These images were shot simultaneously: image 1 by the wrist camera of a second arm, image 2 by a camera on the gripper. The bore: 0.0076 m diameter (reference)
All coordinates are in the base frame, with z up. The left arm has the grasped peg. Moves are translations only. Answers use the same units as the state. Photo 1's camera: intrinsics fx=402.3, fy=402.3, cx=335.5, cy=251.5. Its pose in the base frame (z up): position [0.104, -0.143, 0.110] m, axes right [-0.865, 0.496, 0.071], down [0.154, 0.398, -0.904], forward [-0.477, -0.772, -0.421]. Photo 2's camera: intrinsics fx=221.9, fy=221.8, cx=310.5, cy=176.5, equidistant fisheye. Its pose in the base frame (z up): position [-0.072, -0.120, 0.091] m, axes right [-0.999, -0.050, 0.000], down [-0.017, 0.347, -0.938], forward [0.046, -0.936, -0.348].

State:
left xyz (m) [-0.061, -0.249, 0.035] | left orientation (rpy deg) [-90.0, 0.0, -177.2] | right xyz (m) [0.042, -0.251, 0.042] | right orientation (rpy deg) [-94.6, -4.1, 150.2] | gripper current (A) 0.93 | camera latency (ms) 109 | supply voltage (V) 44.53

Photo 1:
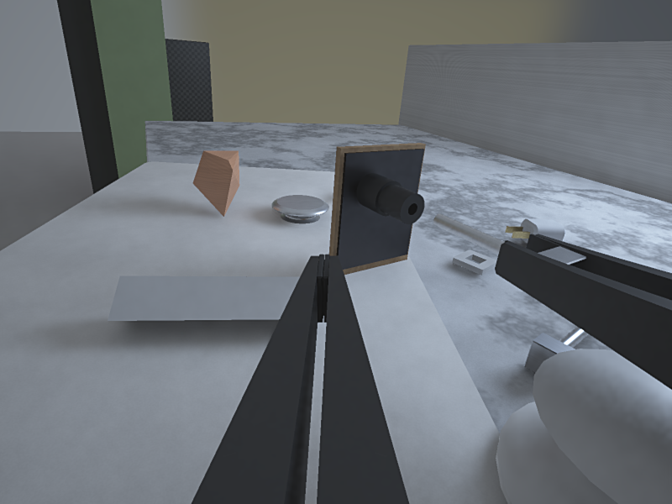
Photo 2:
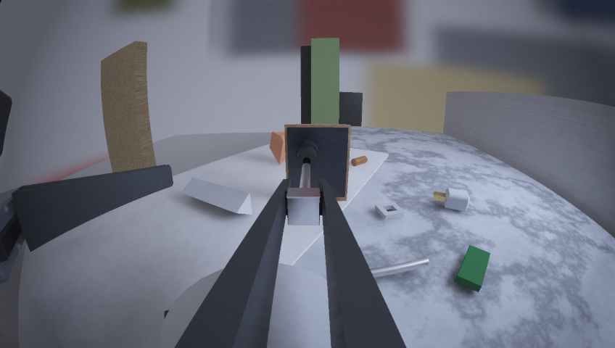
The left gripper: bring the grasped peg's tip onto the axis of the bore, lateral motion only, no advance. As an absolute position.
[-0.061, -0.249, 0.034]
